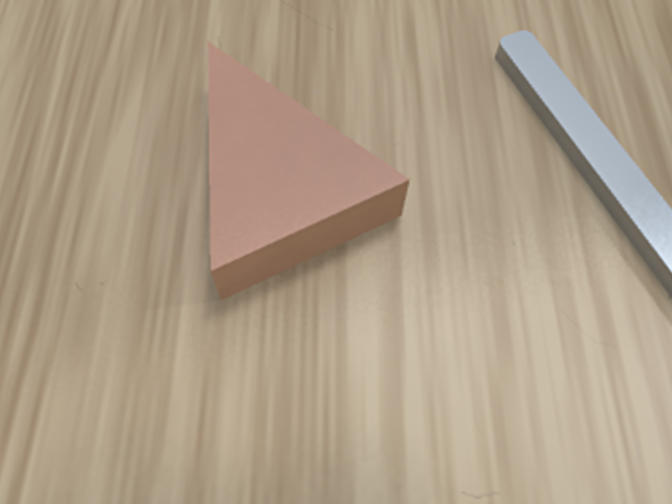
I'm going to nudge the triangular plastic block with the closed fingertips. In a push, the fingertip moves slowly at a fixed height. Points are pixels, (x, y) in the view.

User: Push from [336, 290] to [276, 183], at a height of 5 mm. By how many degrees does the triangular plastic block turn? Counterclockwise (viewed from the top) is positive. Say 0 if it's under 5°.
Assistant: 0
